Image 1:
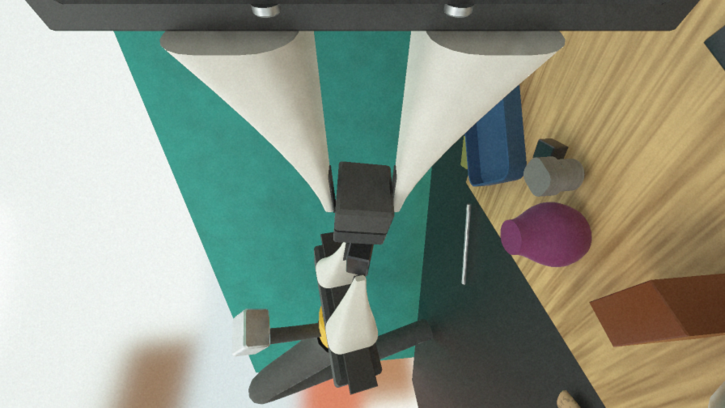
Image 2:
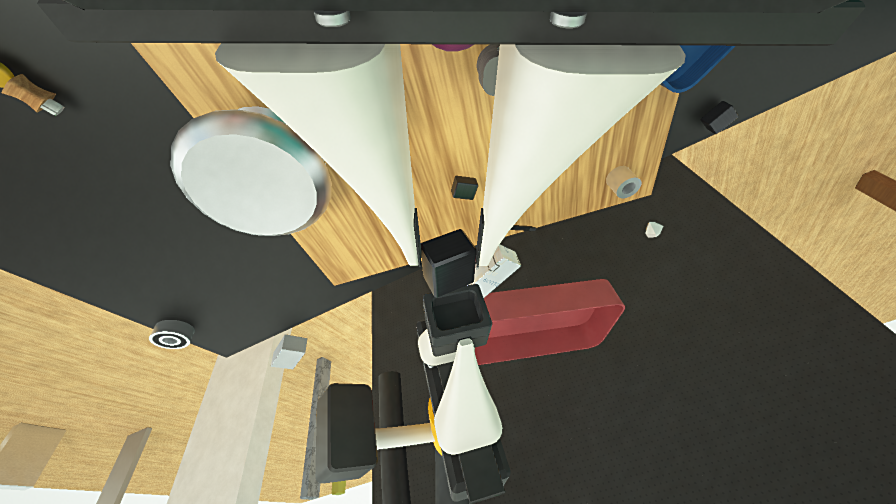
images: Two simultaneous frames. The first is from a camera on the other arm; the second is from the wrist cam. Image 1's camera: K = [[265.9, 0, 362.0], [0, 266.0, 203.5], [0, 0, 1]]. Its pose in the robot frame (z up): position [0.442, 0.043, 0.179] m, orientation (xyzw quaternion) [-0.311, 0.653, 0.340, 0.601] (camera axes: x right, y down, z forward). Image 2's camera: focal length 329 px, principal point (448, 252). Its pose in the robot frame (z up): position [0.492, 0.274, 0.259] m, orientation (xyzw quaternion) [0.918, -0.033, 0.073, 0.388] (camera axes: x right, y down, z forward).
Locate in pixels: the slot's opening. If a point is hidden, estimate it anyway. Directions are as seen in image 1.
(358, 217)
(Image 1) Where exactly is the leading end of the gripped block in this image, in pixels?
(361, 244)
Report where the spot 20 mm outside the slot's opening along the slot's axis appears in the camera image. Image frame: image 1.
(354, 237)
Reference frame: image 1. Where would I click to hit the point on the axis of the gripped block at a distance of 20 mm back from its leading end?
(359, 260)
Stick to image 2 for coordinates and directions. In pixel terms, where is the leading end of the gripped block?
(448, 279)
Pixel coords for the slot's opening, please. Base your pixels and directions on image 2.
(456, 309)
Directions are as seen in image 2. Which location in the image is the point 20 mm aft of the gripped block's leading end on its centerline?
(448, 247)
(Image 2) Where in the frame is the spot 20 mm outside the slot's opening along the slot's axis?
(458, 286)
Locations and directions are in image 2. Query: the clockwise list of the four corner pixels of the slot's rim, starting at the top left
(430, 298), (473, 289), (484, 320), (438, 330)
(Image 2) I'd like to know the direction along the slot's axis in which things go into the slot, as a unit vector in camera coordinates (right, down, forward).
[-0.02, 0.60, 0.80]
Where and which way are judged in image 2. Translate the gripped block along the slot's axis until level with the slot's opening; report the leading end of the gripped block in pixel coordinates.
(447, 303)
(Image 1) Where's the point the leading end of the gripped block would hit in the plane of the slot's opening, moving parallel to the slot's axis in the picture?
(367, 224)
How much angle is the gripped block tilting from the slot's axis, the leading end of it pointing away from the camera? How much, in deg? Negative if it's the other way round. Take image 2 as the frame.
-3
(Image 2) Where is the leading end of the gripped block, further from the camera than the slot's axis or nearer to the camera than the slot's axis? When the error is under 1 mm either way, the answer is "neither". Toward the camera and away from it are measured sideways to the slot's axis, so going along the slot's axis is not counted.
Further
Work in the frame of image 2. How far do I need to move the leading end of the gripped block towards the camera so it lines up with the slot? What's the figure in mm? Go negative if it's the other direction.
2.8
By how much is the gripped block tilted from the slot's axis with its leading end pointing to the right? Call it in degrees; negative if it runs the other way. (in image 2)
2
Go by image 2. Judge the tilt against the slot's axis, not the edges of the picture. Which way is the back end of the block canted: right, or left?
It's canted left.
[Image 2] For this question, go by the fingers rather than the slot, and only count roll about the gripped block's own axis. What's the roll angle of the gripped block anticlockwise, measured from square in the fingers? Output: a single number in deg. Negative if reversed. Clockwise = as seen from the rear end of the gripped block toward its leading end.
26
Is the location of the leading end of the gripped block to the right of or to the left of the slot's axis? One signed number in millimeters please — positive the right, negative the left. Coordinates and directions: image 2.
-4.3
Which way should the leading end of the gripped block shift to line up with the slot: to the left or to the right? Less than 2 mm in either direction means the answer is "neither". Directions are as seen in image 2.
Right
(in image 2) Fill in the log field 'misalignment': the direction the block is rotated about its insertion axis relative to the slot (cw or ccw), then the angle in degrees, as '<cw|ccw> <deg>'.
ccw 12
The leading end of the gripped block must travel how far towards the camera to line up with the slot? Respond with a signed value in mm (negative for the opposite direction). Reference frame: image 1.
-2.4
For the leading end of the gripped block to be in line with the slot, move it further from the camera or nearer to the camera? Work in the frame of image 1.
Further
